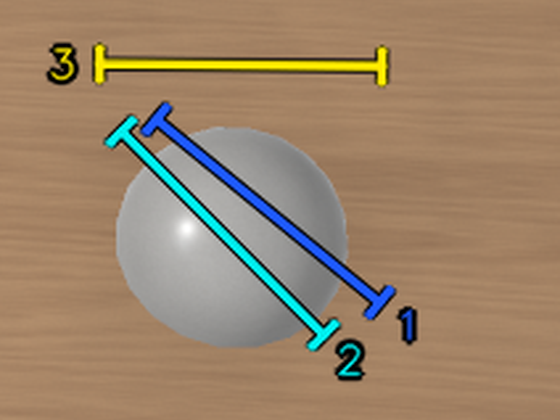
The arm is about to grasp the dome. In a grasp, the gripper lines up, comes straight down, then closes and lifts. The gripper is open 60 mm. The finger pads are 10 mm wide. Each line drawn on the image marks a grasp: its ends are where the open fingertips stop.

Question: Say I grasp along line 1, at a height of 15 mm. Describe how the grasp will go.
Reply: It slips out of the fingers as they lift.
